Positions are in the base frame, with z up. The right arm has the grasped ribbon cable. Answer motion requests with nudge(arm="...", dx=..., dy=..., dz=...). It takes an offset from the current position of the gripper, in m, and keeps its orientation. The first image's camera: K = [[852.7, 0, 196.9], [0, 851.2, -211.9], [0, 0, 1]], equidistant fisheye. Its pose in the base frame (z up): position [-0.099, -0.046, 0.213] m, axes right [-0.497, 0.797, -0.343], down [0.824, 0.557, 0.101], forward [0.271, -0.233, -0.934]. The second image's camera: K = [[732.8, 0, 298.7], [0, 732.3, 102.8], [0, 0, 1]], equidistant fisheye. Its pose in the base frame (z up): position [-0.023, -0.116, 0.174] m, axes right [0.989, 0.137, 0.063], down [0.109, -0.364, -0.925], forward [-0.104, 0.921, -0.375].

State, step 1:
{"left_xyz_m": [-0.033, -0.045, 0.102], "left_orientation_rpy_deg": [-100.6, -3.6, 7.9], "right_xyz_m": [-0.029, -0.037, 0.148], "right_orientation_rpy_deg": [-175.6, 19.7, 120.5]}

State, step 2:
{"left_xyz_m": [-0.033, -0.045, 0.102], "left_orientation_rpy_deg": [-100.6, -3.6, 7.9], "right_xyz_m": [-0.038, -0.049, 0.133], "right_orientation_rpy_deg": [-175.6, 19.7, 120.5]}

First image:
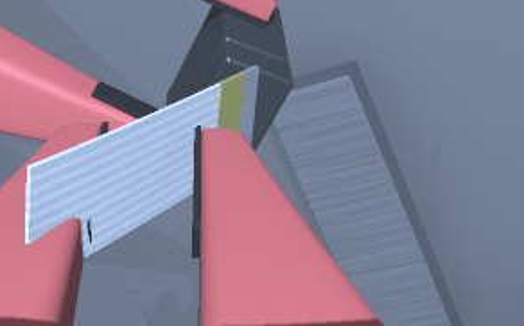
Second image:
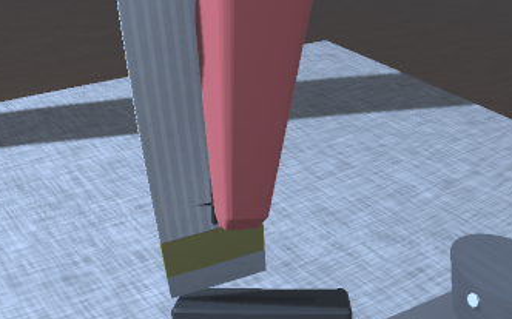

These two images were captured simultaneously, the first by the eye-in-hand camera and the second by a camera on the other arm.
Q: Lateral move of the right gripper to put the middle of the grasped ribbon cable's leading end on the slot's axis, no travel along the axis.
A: nudge(arm="right", dx=0.006, dy=0.000, dz=0.001)
